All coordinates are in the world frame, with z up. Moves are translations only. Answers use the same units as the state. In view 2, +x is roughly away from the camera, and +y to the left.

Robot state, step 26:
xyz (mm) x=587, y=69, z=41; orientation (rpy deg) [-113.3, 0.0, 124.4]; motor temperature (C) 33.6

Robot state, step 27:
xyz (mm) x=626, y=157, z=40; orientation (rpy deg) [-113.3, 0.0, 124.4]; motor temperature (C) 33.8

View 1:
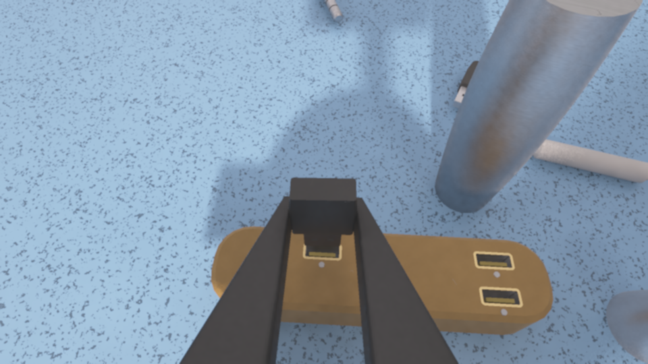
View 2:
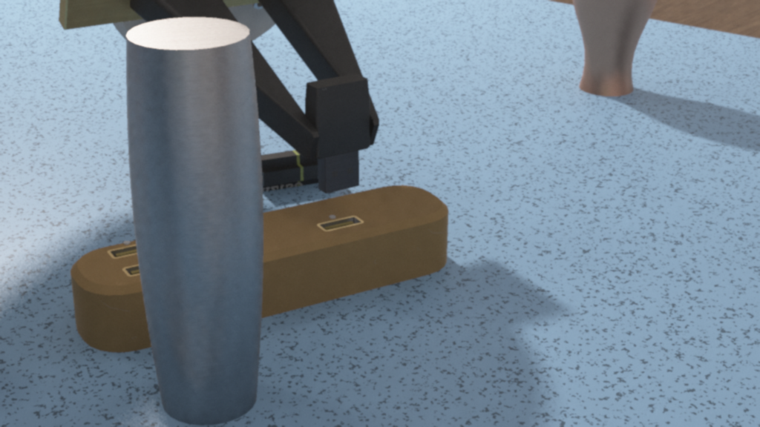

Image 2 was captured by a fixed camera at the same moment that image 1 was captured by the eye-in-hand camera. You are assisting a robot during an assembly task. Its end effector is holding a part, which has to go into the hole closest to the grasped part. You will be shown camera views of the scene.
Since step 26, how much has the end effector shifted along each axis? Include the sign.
x=39, y=88, z=-1
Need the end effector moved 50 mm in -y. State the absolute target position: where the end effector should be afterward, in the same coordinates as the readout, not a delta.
x=626, y=107, z=40
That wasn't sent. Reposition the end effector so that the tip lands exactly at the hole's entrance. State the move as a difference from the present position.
x=-1, y=0, z=-12
